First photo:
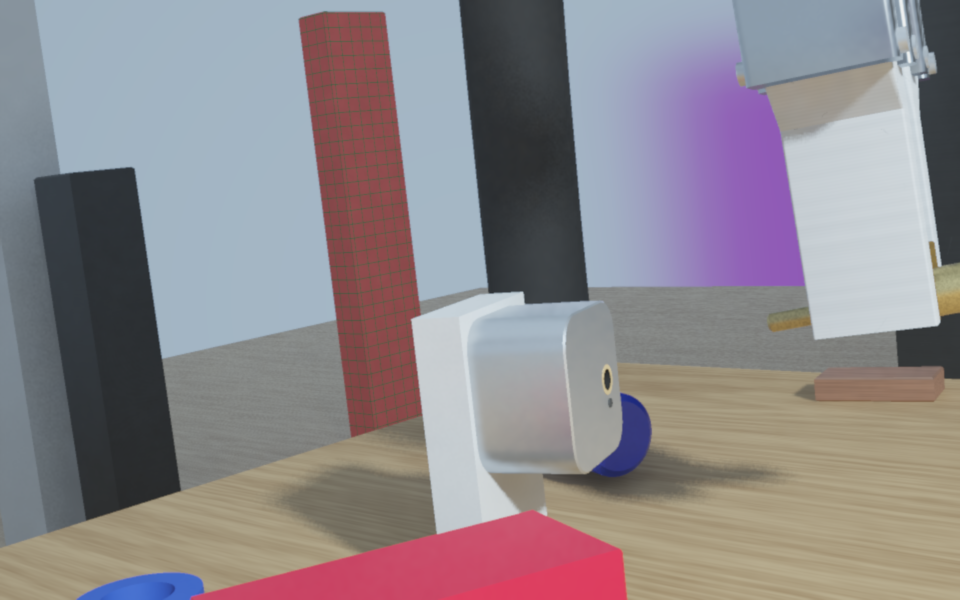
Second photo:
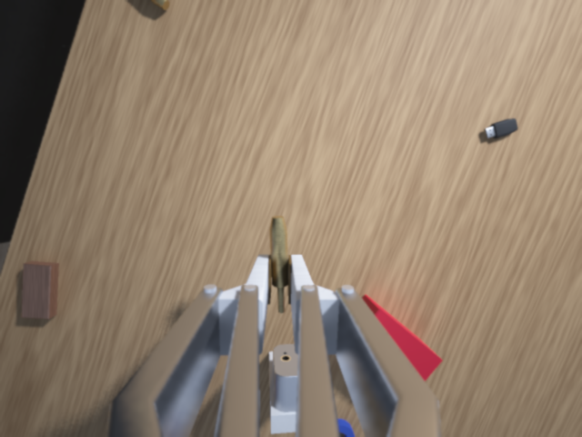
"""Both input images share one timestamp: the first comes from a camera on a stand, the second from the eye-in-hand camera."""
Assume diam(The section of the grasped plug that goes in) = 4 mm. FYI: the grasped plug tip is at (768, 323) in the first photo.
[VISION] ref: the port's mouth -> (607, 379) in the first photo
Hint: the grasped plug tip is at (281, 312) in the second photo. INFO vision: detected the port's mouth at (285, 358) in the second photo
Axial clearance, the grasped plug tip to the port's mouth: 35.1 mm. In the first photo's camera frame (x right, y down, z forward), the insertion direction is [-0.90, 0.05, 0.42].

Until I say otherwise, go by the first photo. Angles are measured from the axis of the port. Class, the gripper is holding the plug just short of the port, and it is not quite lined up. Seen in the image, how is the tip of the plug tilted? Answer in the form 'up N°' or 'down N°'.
down 8°

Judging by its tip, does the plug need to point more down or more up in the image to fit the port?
up

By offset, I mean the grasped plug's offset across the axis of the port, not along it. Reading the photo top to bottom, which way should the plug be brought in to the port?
Toward the bottom

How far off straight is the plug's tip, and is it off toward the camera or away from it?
2°, toward the camera
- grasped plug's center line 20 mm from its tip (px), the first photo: (867, 304)
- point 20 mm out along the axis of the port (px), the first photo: (697, 377)
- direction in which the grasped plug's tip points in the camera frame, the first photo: [-0.90, 0.19, 0.39]
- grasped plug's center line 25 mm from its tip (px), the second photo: (279, 272)
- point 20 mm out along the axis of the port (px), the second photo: (286, 328)
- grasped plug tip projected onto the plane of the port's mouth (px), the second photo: (281, 369)
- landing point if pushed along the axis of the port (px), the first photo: (607, 330)

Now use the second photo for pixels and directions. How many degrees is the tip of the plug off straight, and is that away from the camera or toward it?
8°, away from the camera

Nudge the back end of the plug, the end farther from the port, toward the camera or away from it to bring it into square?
Away from it
